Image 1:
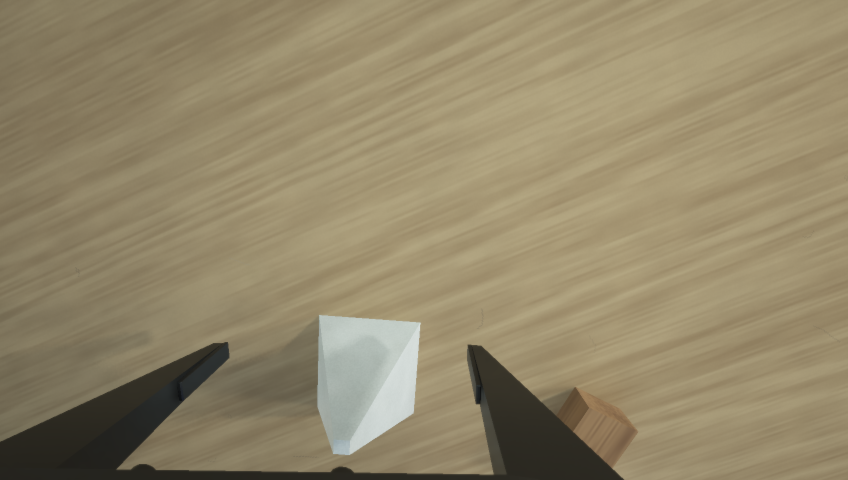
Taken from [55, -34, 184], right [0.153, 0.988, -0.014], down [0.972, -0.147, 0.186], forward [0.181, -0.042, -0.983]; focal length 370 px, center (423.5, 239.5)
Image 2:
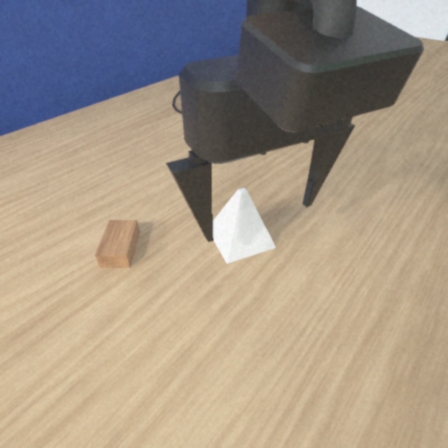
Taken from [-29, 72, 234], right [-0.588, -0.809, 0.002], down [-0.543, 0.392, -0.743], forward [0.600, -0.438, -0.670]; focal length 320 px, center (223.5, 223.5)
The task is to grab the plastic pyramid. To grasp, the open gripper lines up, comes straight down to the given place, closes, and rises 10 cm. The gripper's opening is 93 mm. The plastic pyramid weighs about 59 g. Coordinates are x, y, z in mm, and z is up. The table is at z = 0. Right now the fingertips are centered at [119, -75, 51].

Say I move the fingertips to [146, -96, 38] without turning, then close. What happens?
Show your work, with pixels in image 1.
Open fingertips: [215, 396] and [426, 399]
Their height above the table: 38 mm
Way in: clear.
The fingers overlap it by 22 mm from their tips.
Width at the pads: 23 mm
Once gripped, the pads press on it about 20° from head-on.
Weight: about 59 g
Center of mass: [361, 383], 6 mm horizontally from the middle of where it's gripped
The pads can hold that.
Answer: It's held firmly, and lifts cleanly.
